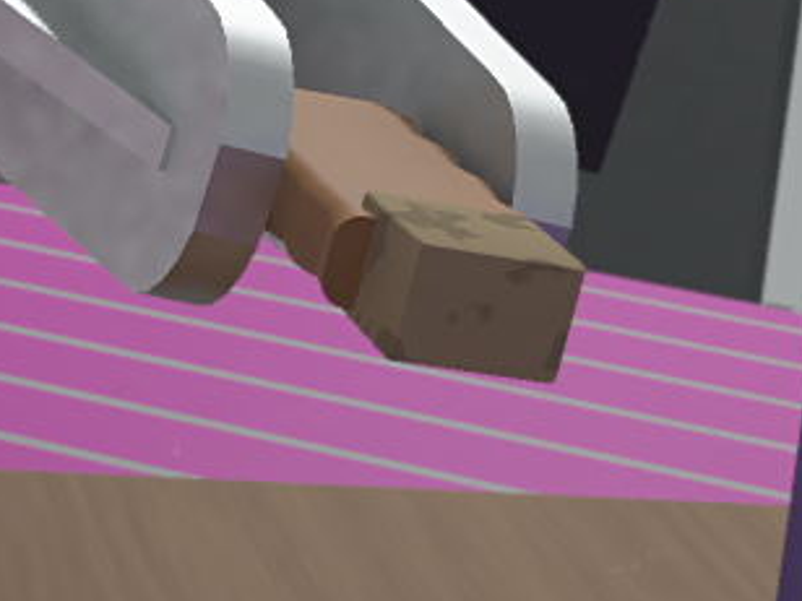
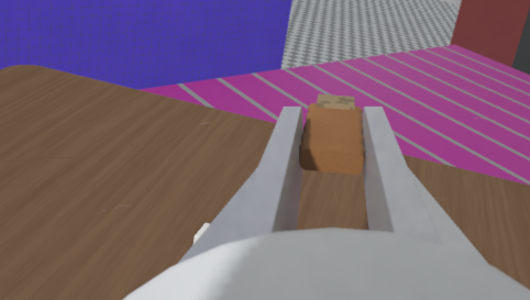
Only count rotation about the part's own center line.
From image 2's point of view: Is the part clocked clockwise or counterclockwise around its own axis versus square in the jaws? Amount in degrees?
4° clockwise
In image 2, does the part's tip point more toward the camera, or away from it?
away
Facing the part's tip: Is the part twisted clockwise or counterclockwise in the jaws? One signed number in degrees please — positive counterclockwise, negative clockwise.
+4
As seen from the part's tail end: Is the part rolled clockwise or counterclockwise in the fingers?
clockwise
